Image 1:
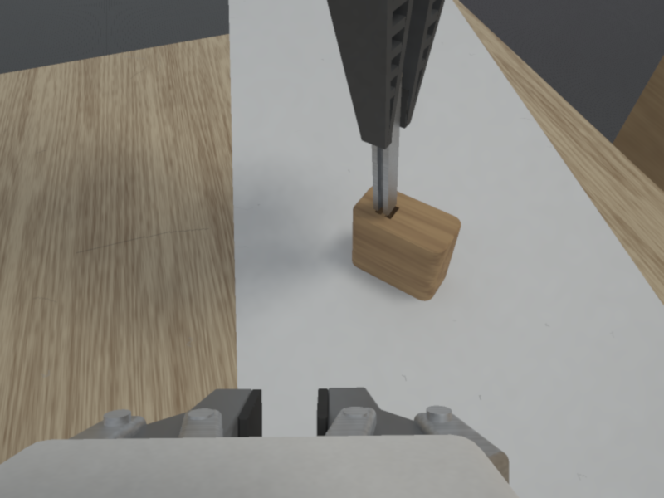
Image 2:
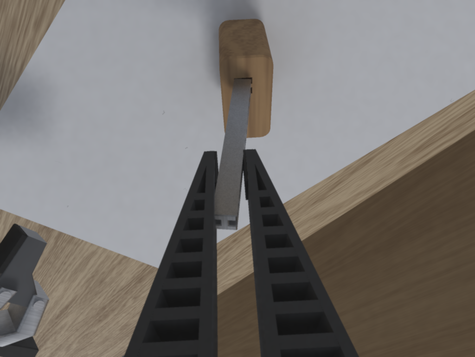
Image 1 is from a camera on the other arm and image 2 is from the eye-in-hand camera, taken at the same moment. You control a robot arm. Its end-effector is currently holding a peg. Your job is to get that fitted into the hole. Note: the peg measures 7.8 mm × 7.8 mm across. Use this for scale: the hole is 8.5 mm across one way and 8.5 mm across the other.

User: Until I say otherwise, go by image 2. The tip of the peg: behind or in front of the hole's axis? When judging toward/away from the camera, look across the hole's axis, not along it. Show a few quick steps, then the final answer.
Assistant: Image 2: tip at [242, 85], hole at [243, 86]
Image 1: tip at [385, 207], hole at [387, 209]
Let g be the gap along the axis, d the offset away from image 2's camera, and s the offset to the right in image 2
s ≈ -0.2 mm
In image 2 it looks -0.1 mm out along the axis: 0.53 g + 0.85 d = -0.1
In image 1 it looks 1.3 mm out along the axis: 0.68 g - 0.27 d + 0.68 s = 1.3
Solving: g = 1.7 mm, d = -1.1 mm
Answer: in front
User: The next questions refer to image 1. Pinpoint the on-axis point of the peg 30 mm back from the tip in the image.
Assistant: [385, 163]
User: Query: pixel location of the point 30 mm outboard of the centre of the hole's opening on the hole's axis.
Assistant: [392, 160]
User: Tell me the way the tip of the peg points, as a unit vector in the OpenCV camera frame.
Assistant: [0.10, 0.52, 0.85]
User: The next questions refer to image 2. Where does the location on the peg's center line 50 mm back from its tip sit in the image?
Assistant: [232, 160]
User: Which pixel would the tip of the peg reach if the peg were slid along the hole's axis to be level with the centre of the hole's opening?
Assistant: [242, 84]
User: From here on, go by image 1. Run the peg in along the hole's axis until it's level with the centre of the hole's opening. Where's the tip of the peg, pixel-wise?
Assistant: [384, 209]
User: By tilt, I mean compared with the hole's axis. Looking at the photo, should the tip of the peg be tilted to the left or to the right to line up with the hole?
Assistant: To the left.
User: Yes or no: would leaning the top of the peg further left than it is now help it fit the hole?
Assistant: no
